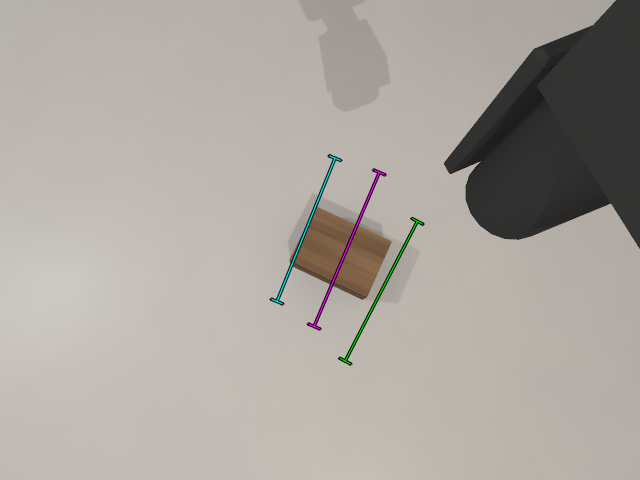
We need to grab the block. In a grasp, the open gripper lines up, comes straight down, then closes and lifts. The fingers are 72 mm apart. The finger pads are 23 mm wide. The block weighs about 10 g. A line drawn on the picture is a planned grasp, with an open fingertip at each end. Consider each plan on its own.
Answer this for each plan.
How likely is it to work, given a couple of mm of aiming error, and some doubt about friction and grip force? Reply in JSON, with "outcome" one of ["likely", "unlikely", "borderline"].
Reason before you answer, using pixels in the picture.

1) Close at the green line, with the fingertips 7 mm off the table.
Open fingertips: (345, 361) and (417, 221)
Way in: clear.
The fingers overlap it by 10 mm from their tips.
Width at the pads: 26 mm
Once gripped, the pads press on it head-on.
Weight: about 10 g
Center of mass: (339, 254), 17 mm horizontally from the middle of where it's gripped
The pads can hold that.
Answer: {"outcome": "likely"}

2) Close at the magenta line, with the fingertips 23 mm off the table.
Open fingertips: (314, 326) and (379, 172)
Way in: clear.
Between the pads: nothing. They close 5 mm short of it.
Answer: {"outcome": "unlikely"}
